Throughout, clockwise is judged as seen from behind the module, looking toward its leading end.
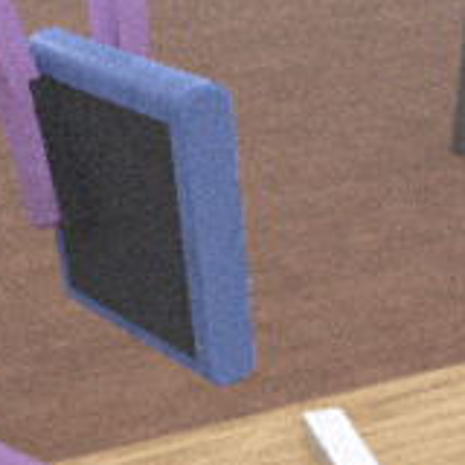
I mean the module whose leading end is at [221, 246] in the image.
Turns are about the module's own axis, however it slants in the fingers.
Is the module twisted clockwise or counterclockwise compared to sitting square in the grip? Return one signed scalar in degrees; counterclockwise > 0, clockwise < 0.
-4
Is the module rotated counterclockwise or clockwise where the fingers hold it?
clockwise
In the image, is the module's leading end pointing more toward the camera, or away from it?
toward
